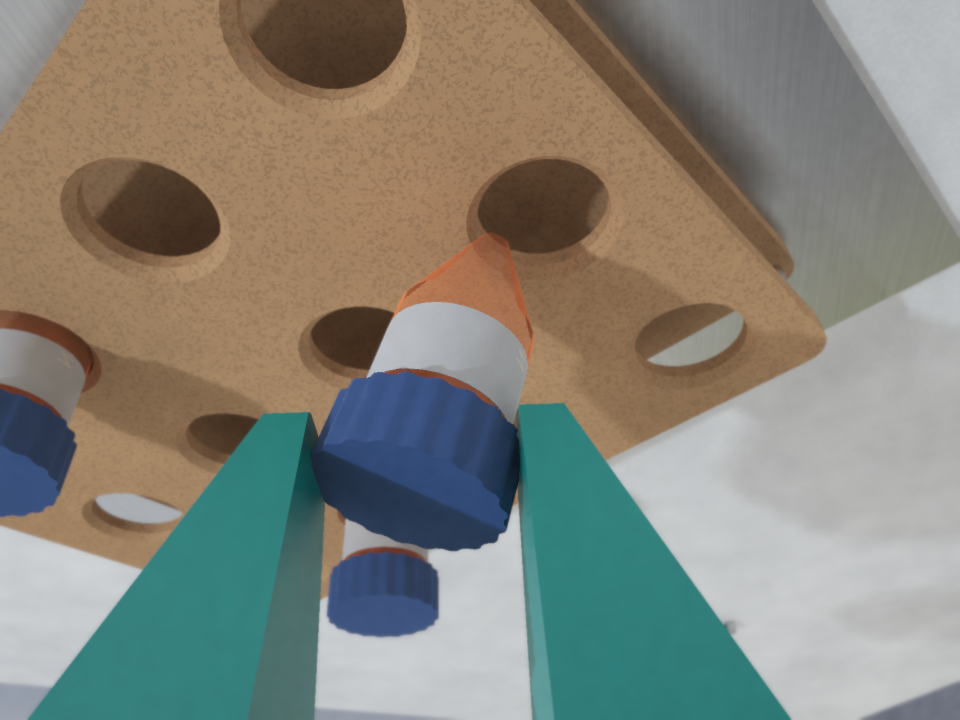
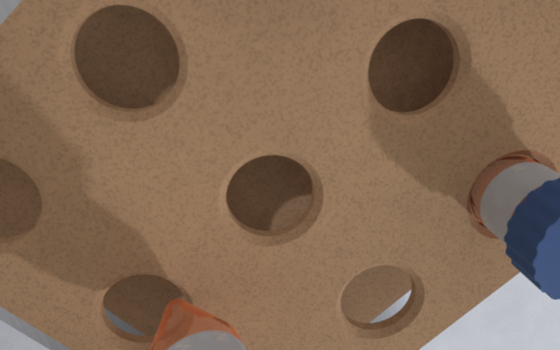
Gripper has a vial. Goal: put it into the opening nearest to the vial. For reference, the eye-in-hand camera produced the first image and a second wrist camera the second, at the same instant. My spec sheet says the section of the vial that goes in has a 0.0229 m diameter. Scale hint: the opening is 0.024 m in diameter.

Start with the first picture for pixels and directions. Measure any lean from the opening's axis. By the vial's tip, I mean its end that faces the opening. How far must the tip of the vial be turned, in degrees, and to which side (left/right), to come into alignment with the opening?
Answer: 16 degrees, left

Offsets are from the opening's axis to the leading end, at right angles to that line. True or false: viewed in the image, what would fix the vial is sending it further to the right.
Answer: True

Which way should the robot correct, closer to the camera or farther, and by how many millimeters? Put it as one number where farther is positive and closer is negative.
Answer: -2 mm

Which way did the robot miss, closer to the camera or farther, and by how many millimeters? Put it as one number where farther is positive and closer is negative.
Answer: +2 mm

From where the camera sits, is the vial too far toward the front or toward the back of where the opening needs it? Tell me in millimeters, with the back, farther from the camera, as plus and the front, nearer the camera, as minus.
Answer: +2 mm
